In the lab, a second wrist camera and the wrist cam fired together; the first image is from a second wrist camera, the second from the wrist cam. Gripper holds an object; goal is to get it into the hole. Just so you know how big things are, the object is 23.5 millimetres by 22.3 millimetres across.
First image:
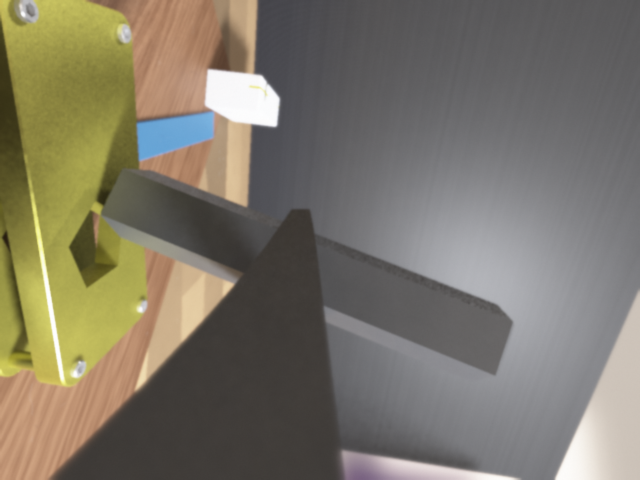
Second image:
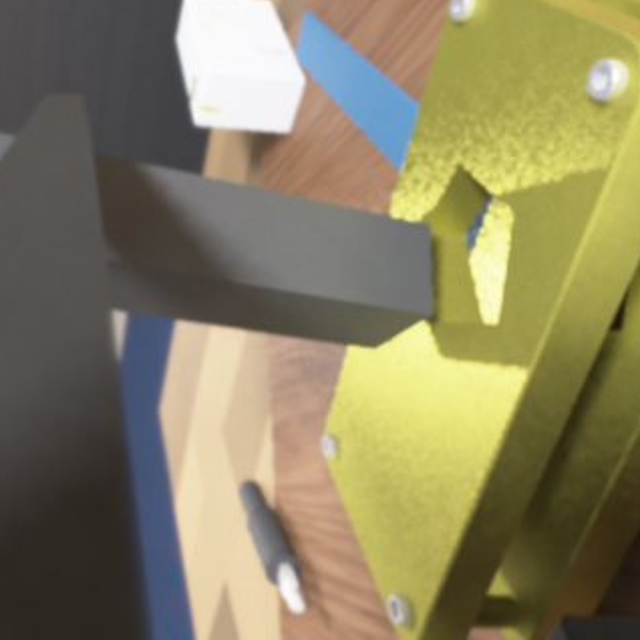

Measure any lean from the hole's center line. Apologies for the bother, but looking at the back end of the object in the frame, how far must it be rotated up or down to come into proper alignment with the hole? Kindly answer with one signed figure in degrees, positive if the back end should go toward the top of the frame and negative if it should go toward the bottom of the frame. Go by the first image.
+13°

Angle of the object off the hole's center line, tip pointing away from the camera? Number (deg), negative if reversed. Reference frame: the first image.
3

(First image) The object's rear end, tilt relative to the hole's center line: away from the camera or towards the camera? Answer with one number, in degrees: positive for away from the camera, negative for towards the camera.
-3

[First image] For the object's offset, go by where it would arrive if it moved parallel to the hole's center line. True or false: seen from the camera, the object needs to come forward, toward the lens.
True

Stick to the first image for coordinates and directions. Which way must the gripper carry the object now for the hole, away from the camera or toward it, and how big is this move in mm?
Toward the camera, 4 mm.

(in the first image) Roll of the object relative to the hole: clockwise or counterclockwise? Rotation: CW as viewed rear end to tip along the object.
counterclockwise

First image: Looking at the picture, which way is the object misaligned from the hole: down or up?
Up

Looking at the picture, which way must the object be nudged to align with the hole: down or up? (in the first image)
Down
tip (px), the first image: (127, 199)
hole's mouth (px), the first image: (99, 244)
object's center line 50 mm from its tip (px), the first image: (275, 258)
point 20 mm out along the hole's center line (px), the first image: (165, 253)
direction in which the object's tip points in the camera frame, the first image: [-0.93, -0.36, 0.10]
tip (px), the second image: (393, 278)
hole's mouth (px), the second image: (462, 250)
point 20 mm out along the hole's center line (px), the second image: (335, 241)
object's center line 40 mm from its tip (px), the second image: (177, 238)
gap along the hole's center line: 4 mm
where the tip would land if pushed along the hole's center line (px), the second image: (415, 279)
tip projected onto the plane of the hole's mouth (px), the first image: (115, 197)
